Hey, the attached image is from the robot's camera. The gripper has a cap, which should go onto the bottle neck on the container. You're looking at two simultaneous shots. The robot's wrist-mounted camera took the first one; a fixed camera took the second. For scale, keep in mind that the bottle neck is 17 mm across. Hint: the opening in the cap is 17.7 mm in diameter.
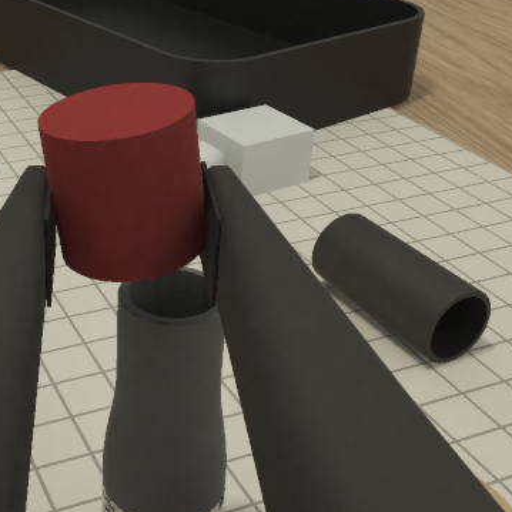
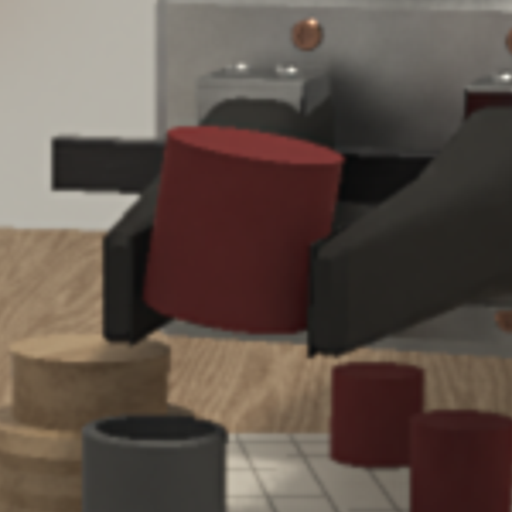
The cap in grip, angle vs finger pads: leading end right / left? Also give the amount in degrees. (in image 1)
Right, 8°
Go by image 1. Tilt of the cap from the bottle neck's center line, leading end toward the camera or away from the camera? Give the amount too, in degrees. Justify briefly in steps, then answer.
Leading end at (134, 244)
20 mm back along its center line: (115, 110)
If it were straight, that would be at (138, 109)
The difference has a component of 0.7 px away from the camera
At about 2.84 px/mm, that's 0.7 / 2.84 = 0.2 mm
Its top leans asin(0.2 / 20) = 1° that way, so its leading end points toward the camera
So: Toward, 1°
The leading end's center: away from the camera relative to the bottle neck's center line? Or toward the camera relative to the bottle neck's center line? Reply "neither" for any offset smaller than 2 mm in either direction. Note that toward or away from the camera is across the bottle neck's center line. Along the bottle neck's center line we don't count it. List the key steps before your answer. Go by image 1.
Image 1: leading end at (134, 244), bottle neck at (172, 292)
Image 2: leading end at (228, 311), bottle neck at (155, 428)
Let g be the gap along the axis, d the offset away from image 1's camera, and s the offset to the right in image 1
s ≈ -5.8 mm
In image 1 it looks 6.4 mm out along the axis: 0.84 g + 0.54 d + 0.01 s = 6.4
In image 2 it looks 13.8 mm out along the axis: 0.98 g - 0.19 d + 0.08 s = 13.8
Solving: g = 13.0 mm, d = -8.2 mm
So: Toward
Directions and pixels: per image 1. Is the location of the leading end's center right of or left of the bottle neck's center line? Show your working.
Leading end at (134, 244), bottle neck at (172, 292)
Gap along the axis ≈ 12.9 mm
Pushed straight on, it lands at (132, 321)
Its miss has a component of 38.7 px left
Scale that way ≈ 6.67 px/mm
Offset = 38.7 / 6.67 = 5.8 mm
So: Left
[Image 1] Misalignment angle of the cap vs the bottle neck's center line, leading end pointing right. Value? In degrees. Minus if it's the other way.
+8
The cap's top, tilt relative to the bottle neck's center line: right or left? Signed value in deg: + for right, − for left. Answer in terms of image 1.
-8
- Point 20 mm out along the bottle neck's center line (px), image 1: (178, 175)
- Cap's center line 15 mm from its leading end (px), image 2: (248, 187)
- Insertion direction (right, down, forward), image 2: [-0.01, 0.98, 0.19]
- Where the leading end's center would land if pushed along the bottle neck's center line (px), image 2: (226, 419)
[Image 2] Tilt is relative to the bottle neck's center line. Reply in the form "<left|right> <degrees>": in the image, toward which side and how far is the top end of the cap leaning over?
right 8
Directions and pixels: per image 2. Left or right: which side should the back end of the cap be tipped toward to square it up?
Left
